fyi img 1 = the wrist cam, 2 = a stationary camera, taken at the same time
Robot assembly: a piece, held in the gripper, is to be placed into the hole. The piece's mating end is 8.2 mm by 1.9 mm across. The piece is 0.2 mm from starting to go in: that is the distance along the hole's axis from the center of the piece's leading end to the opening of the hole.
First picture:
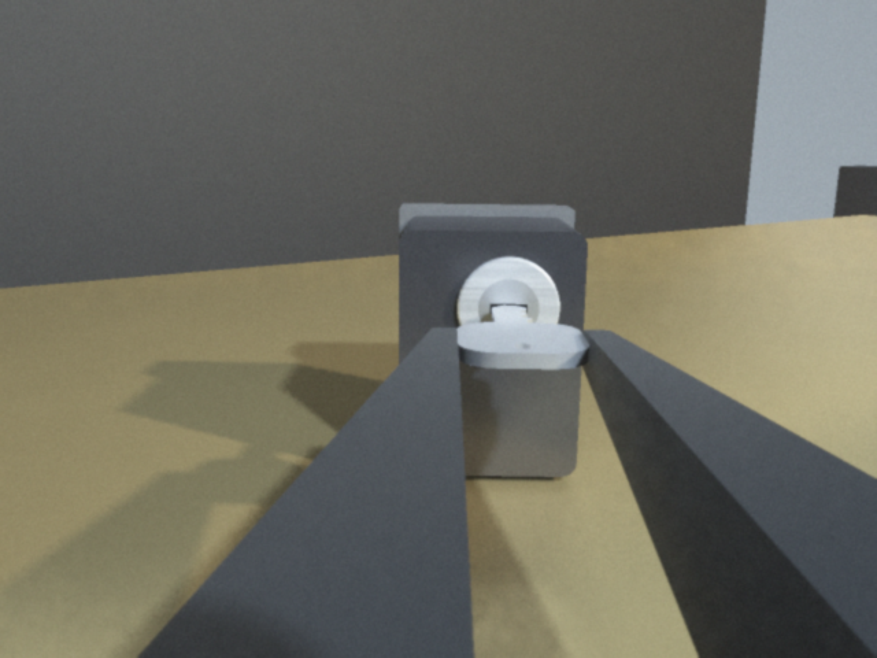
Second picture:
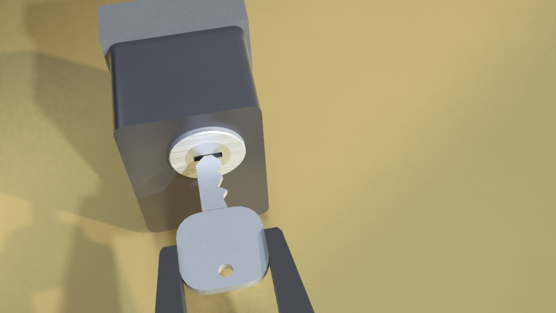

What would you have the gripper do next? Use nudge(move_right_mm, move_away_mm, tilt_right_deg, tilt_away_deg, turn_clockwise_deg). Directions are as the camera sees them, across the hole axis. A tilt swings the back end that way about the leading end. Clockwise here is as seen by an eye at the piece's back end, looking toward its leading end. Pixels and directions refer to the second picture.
nudge(0.0, 0.0, 0, 0, 0)
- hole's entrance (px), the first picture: (508, 309)
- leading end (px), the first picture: (508, 309)
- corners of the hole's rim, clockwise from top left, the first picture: (489, 303), (527, 304), (527, 314), (489, 314)
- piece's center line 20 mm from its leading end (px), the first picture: (515, 329)
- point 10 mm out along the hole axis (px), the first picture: (511, 318)
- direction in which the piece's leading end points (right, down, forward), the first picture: [0.01, -0.23, 0.97]
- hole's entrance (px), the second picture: (207, 156)
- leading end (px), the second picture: (208, 157)
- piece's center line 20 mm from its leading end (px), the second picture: (216, 211)
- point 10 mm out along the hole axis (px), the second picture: (212, 183)
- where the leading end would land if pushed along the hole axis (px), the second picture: (208, 156)
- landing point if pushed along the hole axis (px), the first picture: (508, 309)
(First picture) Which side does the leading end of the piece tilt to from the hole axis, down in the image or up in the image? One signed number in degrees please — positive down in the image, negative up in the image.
0
